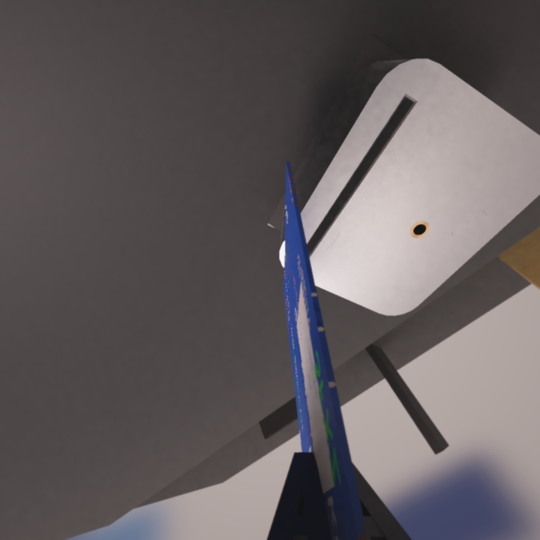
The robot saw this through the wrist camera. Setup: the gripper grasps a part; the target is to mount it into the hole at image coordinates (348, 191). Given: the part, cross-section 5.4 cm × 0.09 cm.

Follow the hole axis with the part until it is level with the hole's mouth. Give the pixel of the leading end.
(286, 229)
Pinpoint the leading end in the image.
(286, 240)
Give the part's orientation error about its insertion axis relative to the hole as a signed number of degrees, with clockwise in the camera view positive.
-27.2°
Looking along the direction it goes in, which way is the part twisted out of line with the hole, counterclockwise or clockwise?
It's twisted 27.2° counterclockwise out of line.
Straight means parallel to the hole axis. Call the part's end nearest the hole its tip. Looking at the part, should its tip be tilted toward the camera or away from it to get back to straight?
away
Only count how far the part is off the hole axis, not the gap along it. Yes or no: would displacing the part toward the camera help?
Yes
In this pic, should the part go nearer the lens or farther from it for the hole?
Nearer
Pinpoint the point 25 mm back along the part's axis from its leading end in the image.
(294, 304)
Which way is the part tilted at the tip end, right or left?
Left
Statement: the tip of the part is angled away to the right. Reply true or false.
false
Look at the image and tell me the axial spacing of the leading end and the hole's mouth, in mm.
7.9
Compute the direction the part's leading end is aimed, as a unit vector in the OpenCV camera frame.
[-0.07, -0.75, 0.66]
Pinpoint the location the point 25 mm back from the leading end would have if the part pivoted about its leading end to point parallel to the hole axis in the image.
(283, 289)
